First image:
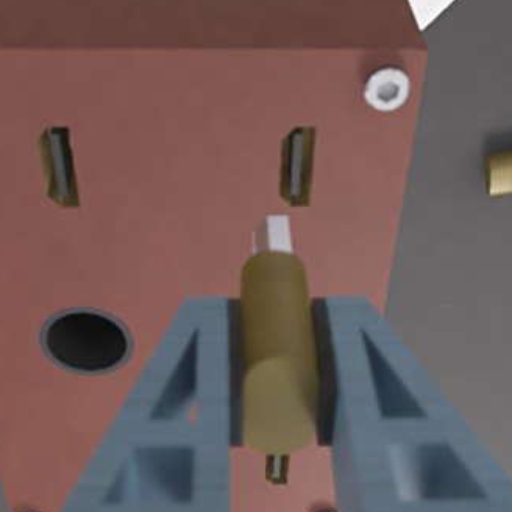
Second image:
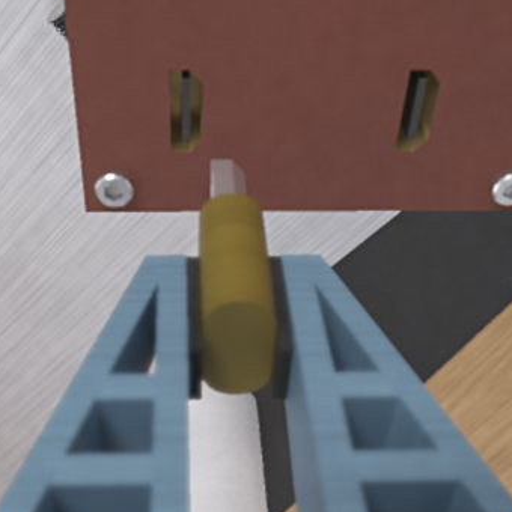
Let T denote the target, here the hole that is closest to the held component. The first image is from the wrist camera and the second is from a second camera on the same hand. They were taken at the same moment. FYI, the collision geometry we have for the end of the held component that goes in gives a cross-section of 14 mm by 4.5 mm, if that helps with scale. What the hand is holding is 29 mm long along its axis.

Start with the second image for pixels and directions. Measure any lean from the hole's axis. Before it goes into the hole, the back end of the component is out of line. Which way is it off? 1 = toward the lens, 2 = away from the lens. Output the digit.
2

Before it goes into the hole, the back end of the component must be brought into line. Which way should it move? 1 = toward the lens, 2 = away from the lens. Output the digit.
1

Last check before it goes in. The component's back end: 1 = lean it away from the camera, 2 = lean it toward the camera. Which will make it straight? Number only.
2

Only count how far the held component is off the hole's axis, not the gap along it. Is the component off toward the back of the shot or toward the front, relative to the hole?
Toward the back

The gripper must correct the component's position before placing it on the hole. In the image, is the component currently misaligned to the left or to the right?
To the right

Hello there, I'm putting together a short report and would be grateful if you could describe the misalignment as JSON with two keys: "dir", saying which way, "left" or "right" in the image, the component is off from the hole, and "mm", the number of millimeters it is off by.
{"dir": "right", "mm": 5.5}

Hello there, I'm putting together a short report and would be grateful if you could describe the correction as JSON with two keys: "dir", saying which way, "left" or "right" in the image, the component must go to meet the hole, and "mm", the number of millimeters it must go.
{"dir": "left", "mm": 5.5}
